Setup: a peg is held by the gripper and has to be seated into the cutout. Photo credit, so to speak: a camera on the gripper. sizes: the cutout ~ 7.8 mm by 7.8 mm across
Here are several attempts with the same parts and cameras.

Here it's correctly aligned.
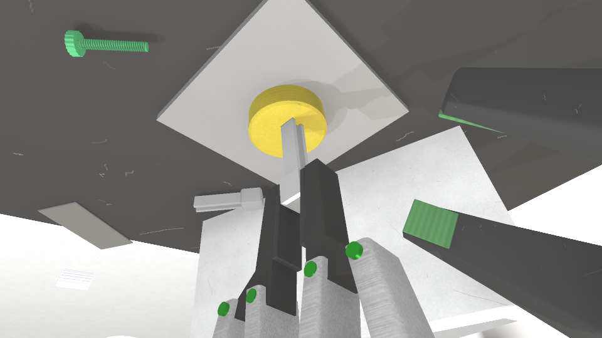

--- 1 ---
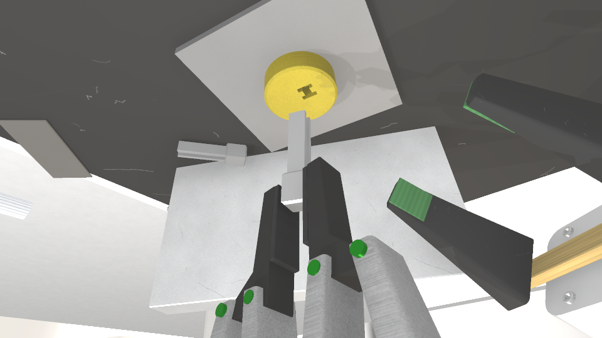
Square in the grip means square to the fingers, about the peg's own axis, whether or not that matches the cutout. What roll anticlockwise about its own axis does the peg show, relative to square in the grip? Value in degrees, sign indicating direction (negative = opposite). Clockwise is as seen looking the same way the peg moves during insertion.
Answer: -20
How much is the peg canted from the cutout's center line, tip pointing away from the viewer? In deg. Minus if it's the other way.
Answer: -7
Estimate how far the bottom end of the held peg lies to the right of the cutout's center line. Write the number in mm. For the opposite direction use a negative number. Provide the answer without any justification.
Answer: -4.4
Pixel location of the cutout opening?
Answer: (307, 91)

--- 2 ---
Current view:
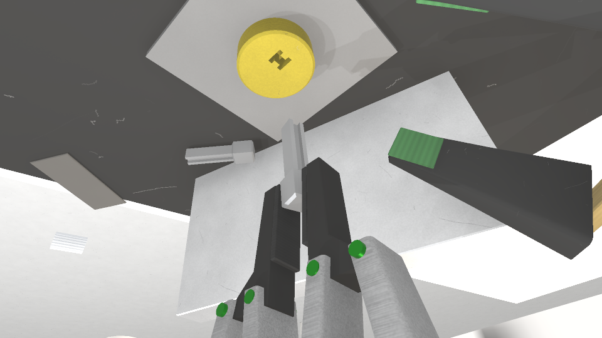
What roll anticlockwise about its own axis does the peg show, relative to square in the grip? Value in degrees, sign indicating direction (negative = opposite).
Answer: 15
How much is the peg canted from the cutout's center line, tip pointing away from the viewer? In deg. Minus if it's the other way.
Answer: 0
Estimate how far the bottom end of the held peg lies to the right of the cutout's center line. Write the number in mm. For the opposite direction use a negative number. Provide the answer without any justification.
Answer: 2.8
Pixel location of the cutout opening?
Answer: (280, 60)

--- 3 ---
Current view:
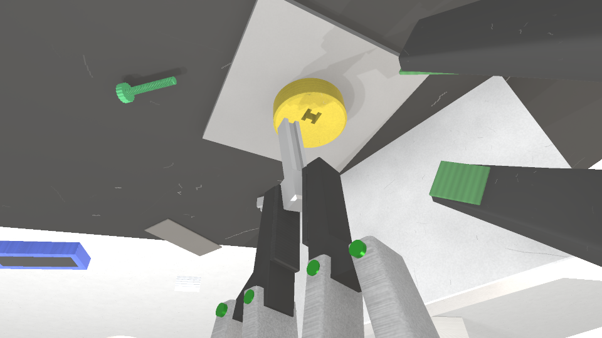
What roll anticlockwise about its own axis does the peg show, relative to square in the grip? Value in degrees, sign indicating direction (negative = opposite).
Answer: 19
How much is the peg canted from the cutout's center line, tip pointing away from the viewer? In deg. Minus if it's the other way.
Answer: -3
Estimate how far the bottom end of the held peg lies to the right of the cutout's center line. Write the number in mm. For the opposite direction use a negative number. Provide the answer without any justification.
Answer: -11.6
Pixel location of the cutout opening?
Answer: (311, 116)

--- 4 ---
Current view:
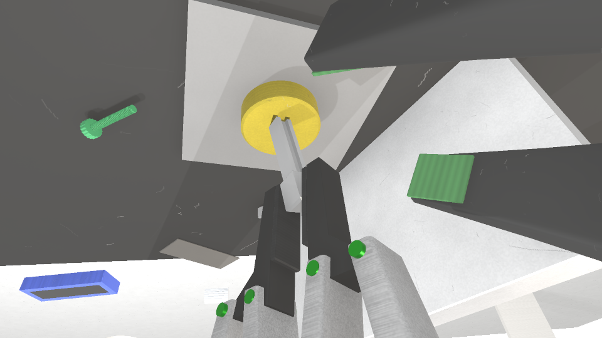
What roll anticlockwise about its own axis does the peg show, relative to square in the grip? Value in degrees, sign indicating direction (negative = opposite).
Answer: 15
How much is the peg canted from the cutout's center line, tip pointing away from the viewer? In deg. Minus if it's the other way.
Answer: -6
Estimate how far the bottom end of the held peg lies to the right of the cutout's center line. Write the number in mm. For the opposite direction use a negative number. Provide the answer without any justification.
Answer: 0.0
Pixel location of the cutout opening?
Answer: (279, 122)

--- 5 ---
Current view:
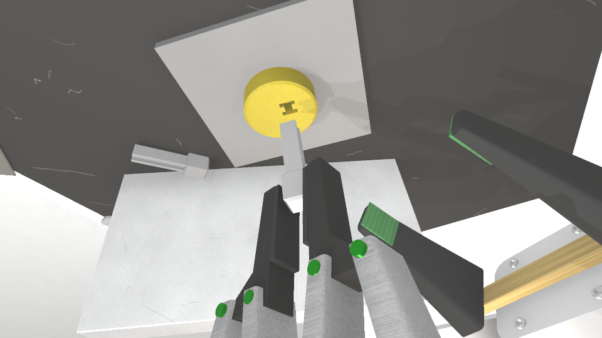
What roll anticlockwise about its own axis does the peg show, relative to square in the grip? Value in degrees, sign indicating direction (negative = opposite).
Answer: -26
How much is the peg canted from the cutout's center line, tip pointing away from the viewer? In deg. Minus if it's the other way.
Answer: 0
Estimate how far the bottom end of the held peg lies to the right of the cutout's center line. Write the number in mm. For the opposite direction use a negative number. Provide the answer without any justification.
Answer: -0.5
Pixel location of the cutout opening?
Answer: (288, 108)

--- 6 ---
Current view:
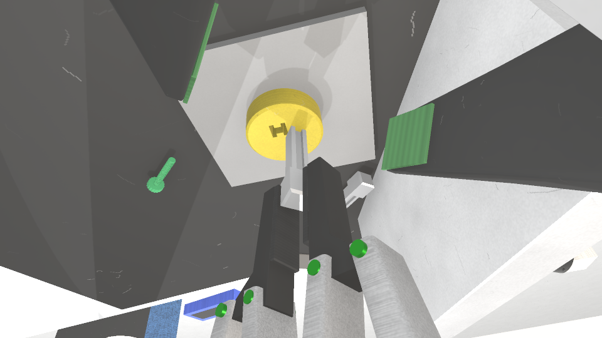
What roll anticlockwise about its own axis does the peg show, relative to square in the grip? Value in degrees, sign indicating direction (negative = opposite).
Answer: 24
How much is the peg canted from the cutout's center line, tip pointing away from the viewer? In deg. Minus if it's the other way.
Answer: 7
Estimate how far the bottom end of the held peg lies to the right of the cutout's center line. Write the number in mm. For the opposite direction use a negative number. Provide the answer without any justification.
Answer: 8.0
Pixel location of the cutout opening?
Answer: (278, 130)

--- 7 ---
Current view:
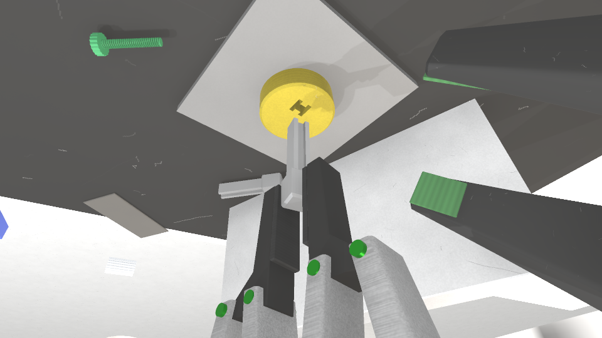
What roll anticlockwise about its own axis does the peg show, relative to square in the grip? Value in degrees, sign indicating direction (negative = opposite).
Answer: 22
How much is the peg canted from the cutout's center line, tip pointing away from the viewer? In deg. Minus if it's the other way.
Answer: 0
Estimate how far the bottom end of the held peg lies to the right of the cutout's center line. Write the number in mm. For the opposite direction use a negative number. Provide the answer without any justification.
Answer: -1.7
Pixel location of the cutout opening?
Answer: (300, 108)
